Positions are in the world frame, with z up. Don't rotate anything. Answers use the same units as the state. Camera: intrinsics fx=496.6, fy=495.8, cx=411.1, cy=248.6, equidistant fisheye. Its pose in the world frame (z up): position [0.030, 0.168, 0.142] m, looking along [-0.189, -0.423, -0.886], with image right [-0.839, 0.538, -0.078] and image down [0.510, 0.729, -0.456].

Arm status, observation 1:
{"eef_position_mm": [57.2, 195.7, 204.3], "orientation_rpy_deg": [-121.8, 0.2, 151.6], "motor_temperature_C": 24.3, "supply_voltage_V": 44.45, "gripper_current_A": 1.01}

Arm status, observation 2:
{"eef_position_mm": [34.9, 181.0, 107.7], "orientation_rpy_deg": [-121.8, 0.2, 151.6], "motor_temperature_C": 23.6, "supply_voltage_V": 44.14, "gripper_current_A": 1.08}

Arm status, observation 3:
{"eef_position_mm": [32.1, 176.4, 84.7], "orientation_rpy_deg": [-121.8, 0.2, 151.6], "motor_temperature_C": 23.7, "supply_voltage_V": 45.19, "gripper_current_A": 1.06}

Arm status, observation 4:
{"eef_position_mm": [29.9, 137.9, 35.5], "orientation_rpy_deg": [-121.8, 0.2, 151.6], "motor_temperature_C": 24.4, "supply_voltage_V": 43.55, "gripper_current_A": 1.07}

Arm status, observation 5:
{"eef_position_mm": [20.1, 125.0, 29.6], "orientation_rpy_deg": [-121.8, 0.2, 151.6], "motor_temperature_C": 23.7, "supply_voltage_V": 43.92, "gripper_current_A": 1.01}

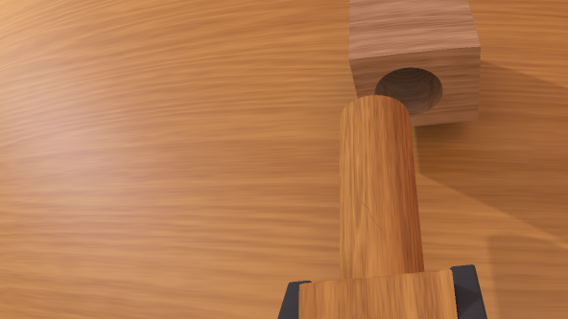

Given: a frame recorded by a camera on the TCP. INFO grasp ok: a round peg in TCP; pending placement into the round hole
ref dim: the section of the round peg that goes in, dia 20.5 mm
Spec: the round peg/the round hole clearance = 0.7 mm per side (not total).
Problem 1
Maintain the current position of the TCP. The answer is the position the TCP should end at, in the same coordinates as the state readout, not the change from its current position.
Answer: [20.1, 125.0, 29.6]

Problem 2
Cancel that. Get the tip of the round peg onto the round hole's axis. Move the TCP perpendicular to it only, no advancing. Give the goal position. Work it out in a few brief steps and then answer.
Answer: Now at [20.1, 125.0, 29.6]
Move by [-9.5, 5.1, -4.5]
x: 20.1 - 9.5 = 10.6
y: 125.0 + 5.1 = 130.1
z: 29.6 - 4.5 = 25.1
So: [10.6, 130.1, 25.1]

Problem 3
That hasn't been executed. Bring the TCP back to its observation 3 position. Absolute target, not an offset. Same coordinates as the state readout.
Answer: [32.1, 176.4, 84.7]
